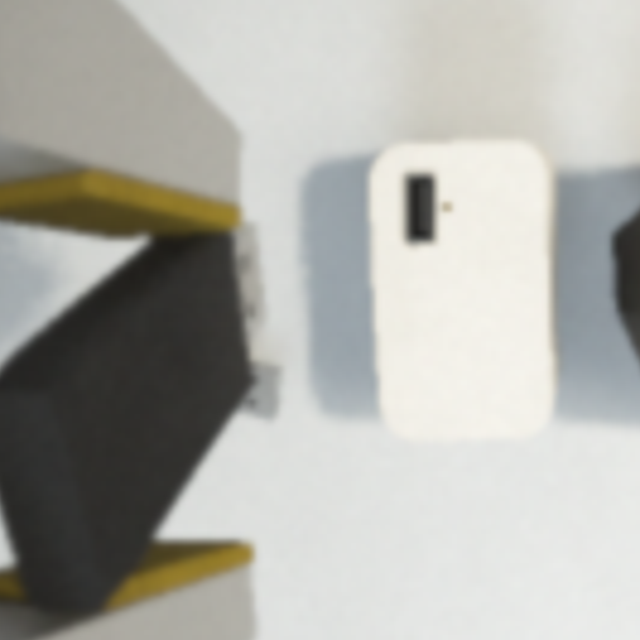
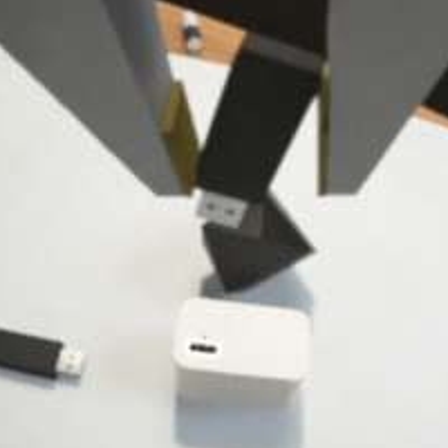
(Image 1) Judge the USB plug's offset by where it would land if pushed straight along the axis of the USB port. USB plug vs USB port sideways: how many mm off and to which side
5 mm, left
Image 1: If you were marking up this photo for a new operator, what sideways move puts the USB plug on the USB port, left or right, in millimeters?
Right, 5 mm
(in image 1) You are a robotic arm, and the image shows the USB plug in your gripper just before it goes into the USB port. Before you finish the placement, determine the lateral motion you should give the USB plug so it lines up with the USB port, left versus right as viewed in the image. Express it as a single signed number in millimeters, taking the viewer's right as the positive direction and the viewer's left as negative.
+5 mm
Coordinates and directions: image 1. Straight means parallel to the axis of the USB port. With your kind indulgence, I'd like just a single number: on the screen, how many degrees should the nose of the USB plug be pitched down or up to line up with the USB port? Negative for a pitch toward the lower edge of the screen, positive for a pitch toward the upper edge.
-11°
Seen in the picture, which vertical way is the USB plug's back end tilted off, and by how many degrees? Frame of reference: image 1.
Down, 11°
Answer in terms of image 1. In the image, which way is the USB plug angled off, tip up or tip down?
Tip up
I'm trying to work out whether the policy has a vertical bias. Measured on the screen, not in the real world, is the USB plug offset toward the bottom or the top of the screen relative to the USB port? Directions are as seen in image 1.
Bottom
